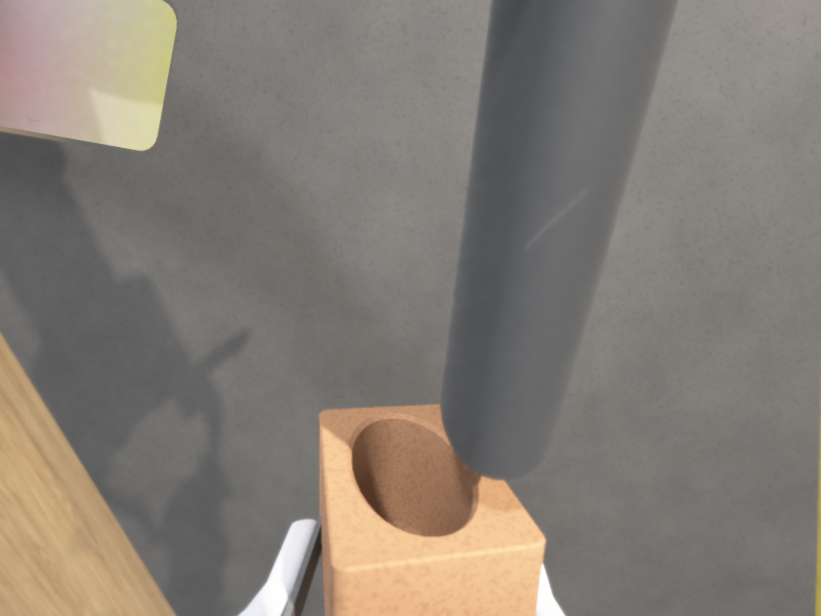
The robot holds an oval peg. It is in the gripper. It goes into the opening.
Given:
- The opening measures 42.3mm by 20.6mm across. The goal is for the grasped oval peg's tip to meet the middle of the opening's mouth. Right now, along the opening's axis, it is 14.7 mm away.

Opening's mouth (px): (408, 461)
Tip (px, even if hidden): (498, 397)
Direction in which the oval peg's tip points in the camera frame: [-0.10, 0.87, 0.49]
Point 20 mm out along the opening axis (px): (413, 357)
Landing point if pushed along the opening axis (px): (491, 475)
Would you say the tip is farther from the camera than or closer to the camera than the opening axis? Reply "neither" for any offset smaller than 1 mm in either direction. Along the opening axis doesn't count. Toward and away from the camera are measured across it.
Closer
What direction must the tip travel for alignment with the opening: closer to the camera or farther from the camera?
Farther
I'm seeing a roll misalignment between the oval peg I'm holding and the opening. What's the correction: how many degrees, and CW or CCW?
22° CCW
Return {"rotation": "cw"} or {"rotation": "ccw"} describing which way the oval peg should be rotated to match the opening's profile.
{"rotation": "ccw"}
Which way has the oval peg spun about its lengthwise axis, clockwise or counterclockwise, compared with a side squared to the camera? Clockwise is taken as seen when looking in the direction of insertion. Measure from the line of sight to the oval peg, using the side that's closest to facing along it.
Counterclockwise
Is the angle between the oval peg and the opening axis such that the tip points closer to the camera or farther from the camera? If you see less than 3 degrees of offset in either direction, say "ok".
Farther
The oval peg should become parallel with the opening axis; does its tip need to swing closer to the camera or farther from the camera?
Closer
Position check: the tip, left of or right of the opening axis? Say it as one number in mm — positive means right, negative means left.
+15.0
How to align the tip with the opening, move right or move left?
Left
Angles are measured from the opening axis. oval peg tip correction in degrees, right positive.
4
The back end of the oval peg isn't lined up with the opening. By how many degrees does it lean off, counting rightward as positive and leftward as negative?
+4°
